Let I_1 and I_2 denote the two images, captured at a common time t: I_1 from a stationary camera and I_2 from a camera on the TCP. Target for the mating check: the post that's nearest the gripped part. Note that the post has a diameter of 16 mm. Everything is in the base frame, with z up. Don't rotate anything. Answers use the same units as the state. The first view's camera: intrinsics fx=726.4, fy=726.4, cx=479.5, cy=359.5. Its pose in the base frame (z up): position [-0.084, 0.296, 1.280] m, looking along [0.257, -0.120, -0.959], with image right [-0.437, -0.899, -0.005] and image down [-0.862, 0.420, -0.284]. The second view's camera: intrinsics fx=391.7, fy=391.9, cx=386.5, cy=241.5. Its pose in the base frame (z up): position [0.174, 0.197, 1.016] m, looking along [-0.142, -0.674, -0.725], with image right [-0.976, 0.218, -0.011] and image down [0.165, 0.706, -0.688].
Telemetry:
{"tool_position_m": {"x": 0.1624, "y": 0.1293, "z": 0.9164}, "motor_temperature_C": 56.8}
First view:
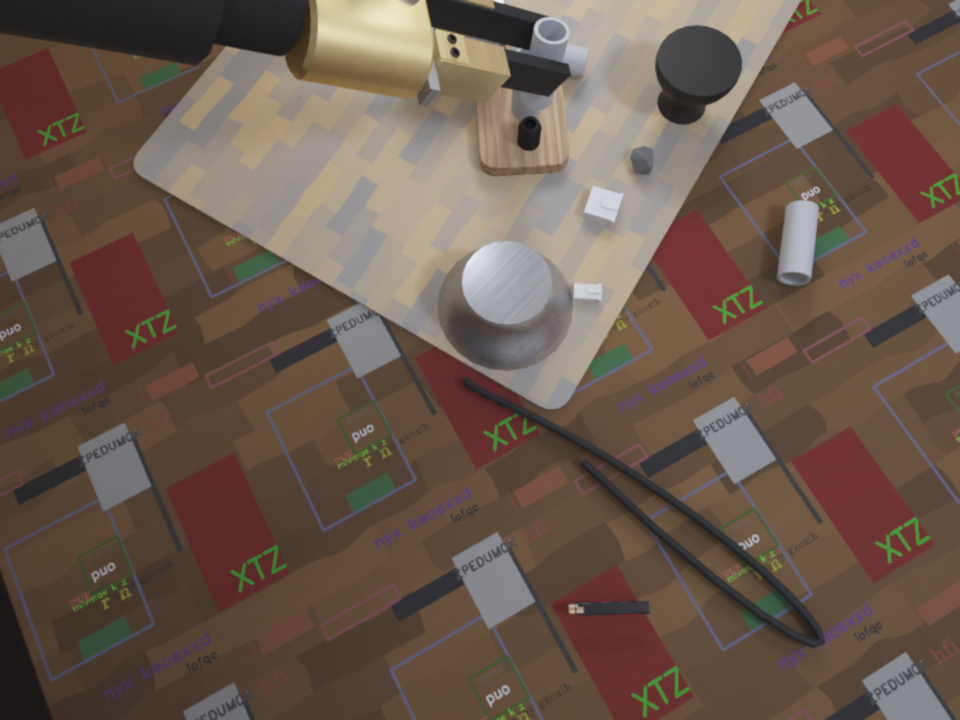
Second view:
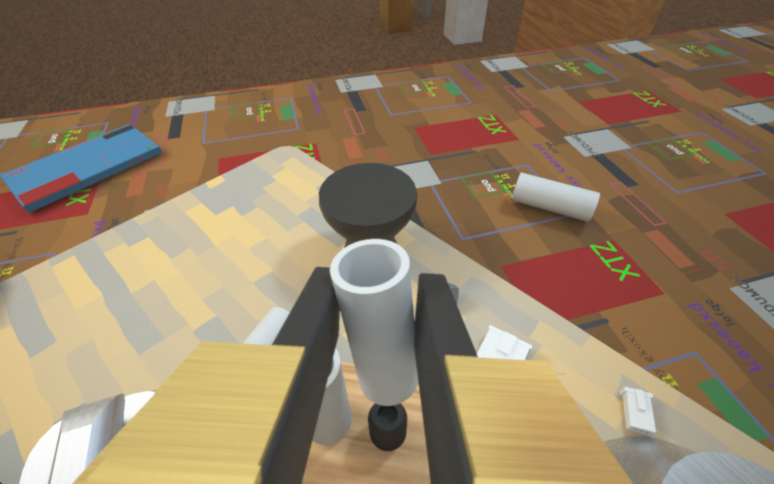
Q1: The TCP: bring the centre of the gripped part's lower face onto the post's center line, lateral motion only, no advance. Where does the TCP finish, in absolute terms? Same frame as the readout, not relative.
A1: {"x": 0.1636, "y": 0.1310, "z": 0.9164}
